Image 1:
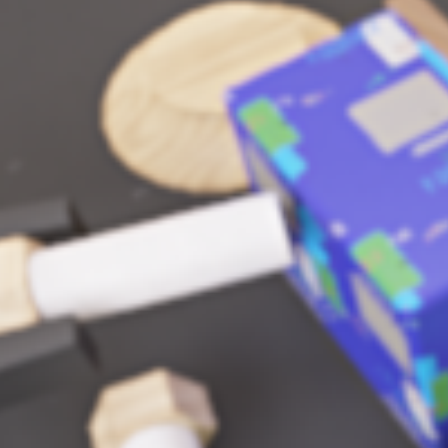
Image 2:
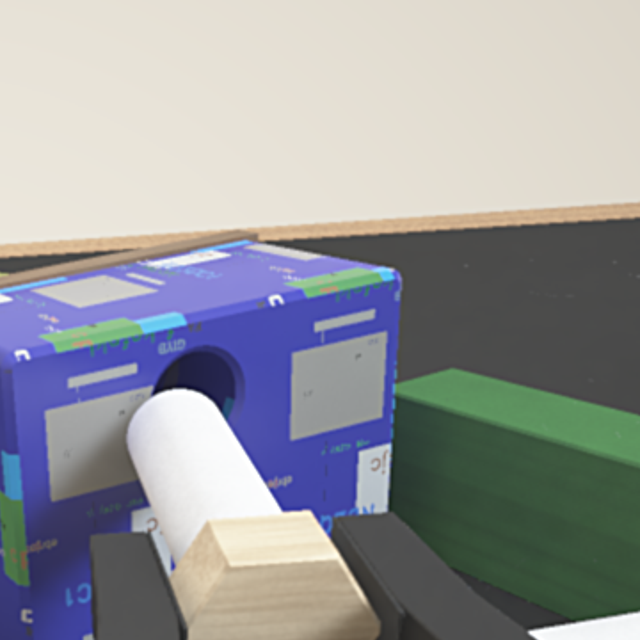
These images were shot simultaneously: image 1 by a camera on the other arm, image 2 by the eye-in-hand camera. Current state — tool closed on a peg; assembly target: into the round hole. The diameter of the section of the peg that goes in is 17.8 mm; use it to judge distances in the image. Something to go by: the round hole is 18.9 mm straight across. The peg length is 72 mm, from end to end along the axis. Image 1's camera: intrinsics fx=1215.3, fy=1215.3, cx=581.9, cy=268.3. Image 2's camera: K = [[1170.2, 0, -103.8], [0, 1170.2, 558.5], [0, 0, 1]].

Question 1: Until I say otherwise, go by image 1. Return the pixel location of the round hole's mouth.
(308, 228)
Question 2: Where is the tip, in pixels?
(285, 227)
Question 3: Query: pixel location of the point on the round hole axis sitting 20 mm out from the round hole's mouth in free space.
(233, 268)
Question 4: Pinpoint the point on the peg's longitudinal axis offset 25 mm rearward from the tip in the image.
(183, 254)
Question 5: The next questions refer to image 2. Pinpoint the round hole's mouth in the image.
(197, 401)
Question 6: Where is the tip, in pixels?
(174, 435)
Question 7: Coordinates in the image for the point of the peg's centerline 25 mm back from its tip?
(203, 491)
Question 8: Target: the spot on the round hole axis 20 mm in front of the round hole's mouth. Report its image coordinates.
(261, 428)
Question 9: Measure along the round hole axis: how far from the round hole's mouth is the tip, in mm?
3 mm
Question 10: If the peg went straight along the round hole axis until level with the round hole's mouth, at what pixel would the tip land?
(165, 430)
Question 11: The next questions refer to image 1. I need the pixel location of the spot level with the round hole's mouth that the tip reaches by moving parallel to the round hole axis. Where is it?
(297, 221)
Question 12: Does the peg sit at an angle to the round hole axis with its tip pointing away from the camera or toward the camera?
Toward
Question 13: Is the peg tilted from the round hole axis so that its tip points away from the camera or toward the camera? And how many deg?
Toward, 17°
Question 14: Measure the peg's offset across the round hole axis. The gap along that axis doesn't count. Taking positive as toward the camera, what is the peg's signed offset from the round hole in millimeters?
-8 mm
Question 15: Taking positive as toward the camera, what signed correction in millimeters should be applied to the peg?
+8 mm
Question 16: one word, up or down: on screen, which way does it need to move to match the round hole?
down
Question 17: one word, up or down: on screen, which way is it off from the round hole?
up
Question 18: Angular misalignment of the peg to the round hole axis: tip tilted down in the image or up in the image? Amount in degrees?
Down, 14°
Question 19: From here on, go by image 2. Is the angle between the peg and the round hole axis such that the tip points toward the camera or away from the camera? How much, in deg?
Away, 16°
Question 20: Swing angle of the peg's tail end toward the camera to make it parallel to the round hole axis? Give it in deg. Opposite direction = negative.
-16
